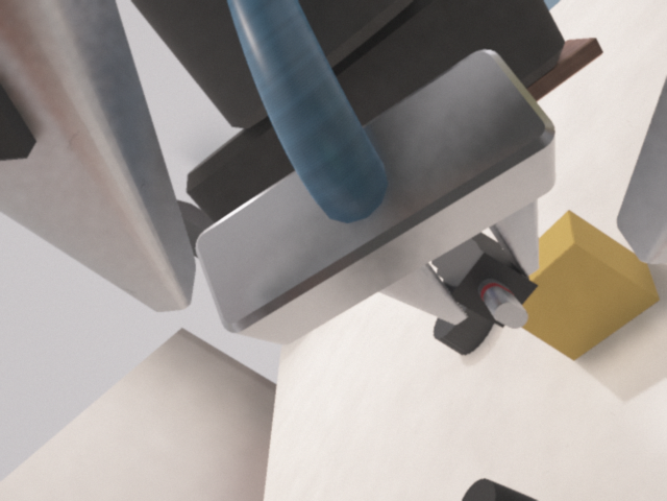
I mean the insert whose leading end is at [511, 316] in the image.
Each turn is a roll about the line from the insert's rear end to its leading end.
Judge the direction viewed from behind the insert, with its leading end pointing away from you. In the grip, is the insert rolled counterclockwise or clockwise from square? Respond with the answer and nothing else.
Clockwise
